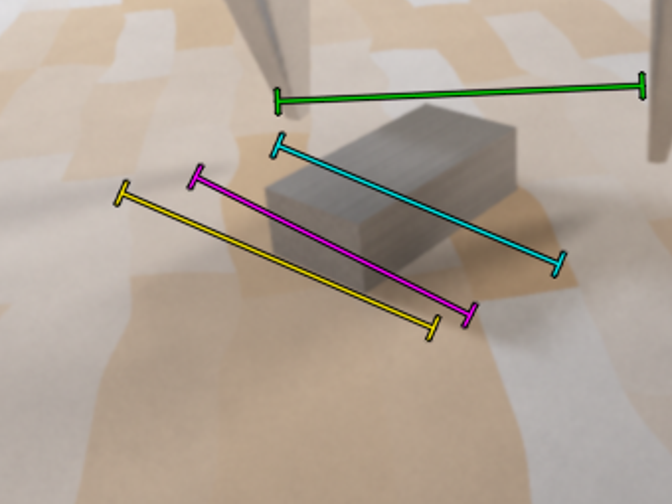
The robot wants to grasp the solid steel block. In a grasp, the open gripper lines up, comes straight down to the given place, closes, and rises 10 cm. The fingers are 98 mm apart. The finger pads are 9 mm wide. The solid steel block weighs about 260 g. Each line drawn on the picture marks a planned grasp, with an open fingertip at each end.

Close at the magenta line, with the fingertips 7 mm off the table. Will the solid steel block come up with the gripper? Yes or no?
Yes
